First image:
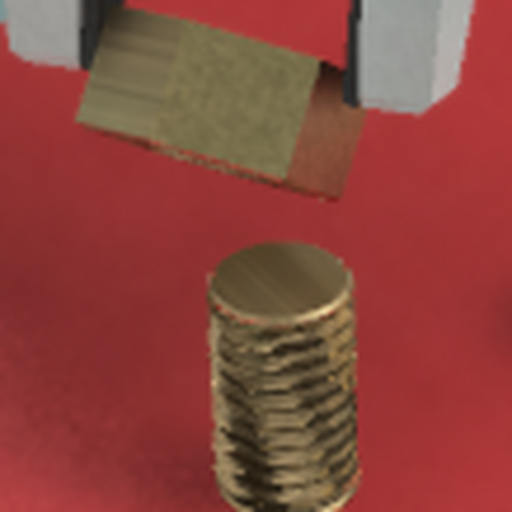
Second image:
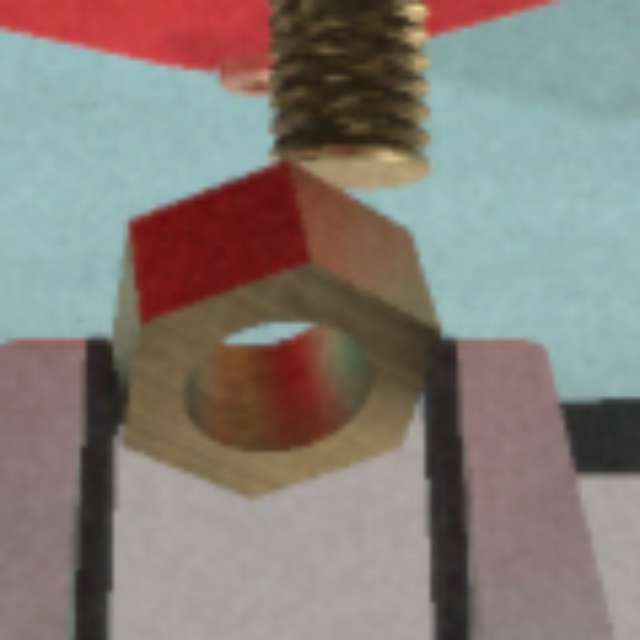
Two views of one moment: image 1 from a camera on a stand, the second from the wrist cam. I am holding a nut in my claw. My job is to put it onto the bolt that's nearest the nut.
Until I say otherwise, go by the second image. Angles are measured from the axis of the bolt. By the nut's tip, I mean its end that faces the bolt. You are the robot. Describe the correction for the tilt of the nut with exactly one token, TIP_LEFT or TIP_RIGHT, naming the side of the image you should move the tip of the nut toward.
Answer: TIP_RIGHT

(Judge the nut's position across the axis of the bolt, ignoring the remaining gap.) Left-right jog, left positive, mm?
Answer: -5.5 mm

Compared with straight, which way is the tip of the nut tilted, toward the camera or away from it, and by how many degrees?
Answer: Away from the camera, 38°

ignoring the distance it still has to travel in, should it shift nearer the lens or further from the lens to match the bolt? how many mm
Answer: further from the lens, 2.5 mm
